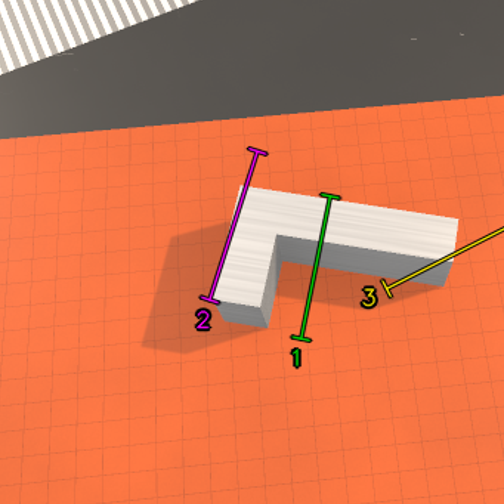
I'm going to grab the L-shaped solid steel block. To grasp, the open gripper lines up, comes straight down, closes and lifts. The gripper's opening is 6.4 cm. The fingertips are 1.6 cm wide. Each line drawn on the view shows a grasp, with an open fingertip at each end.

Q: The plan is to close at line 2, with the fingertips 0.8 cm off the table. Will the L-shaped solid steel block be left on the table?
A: Yes
